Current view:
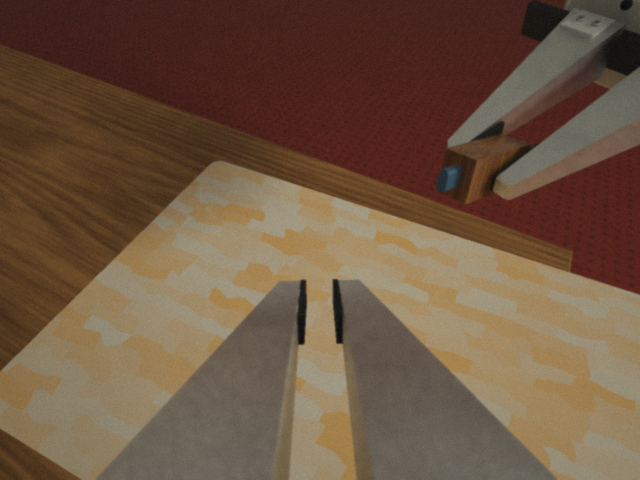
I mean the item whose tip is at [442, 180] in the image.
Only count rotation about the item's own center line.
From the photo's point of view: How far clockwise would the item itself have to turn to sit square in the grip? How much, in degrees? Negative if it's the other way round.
12
